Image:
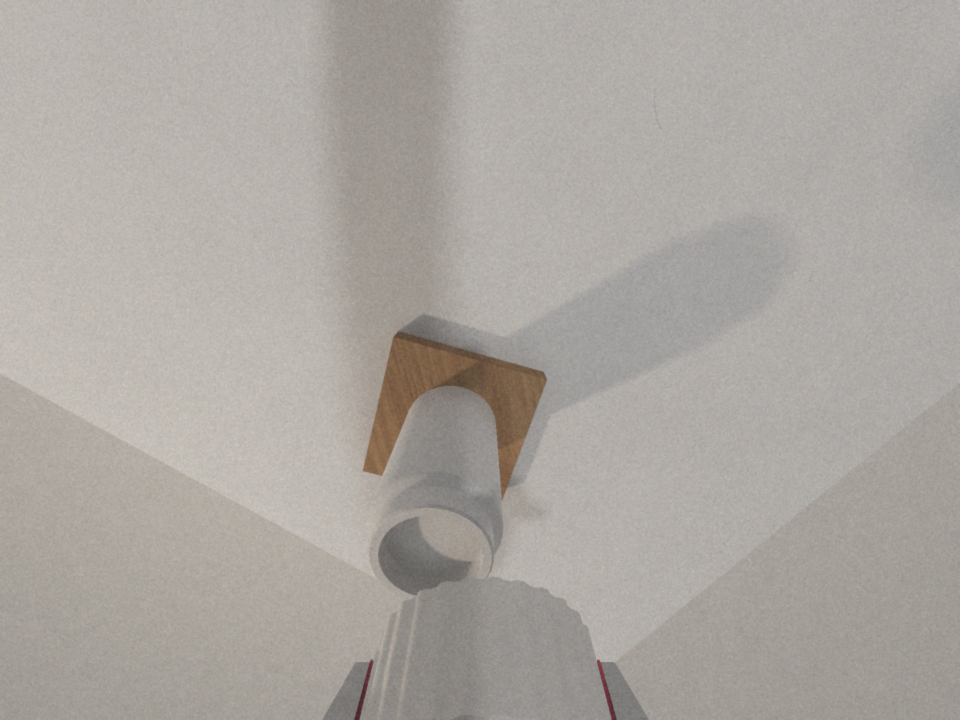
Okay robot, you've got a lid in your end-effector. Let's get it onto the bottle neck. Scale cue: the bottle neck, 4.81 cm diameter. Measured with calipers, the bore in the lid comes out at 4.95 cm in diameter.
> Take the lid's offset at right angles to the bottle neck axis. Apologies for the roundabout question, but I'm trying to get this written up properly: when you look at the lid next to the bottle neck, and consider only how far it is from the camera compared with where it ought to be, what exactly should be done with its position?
Move it farther from the camera
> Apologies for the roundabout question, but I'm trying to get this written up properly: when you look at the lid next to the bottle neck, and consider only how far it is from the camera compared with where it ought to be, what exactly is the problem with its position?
It's too close to the camera
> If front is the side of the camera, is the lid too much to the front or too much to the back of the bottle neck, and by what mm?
Too much to the front, 16.1 mm.
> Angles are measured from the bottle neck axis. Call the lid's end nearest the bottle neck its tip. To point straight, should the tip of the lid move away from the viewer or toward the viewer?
away
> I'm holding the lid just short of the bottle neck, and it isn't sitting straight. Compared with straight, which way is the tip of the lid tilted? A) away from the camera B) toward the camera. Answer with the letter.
B
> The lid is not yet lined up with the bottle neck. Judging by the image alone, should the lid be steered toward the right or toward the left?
Toward the left
